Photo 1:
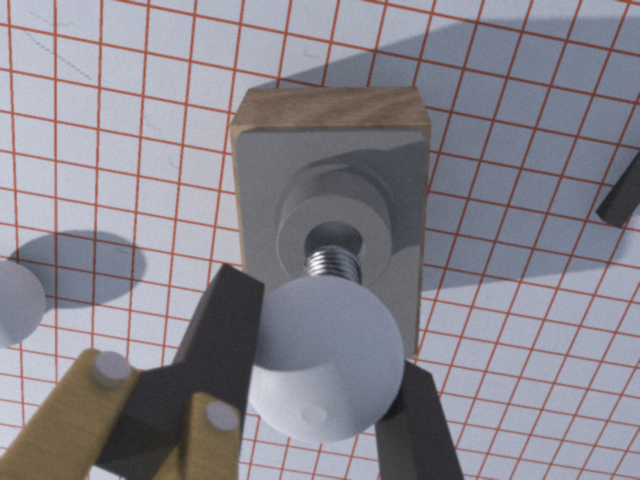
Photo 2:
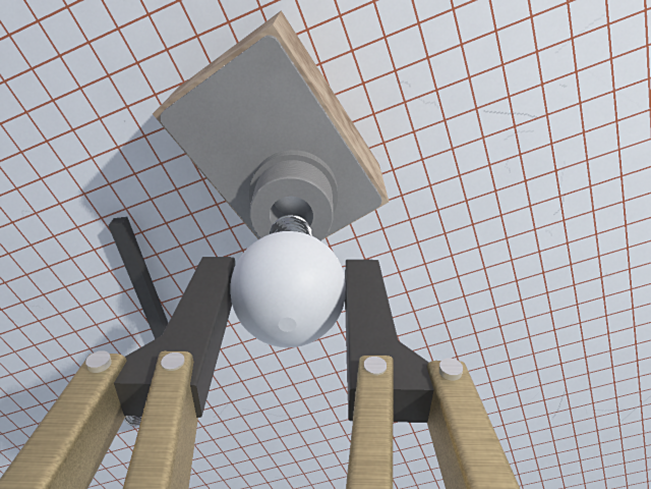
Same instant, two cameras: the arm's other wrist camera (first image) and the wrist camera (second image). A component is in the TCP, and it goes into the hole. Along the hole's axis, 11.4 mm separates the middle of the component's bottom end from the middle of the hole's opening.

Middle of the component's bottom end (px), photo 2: (290, 233)
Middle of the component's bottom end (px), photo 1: (332, 270)
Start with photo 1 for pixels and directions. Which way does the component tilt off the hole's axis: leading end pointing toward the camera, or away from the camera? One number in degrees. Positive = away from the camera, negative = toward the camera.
-1
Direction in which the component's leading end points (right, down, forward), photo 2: [-0.04, -0.48, 0.88]
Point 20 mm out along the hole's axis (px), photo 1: (333, 291)
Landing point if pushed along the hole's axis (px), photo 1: (333, 247)
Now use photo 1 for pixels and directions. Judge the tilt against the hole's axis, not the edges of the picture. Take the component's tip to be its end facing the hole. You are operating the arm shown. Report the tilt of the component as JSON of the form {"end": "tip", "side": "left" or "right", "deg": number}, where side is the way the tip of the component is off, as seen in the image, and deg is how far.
{"end": "tip", "side": "right", "deg": 3}
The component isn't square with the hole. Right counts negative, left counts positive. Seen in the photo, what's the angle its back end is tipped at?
3°
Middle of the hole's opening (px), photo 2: (291, 216)
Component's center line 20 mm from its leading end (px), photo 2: (289, 265)
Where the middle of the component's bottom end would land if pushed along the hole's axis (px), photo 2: (292, 216)
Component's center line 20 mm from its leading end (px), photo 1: (326, 320)
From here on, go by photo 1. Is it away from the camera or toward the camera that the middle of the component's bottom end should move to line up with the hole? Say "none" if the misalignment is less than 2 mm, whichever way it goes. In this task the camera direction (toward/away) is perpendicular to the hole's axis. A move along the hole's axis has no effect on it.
none
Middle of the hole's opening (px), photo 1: (334, 248)
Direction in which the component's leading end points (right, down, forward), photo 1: [0.08, -0.47, 0.88]
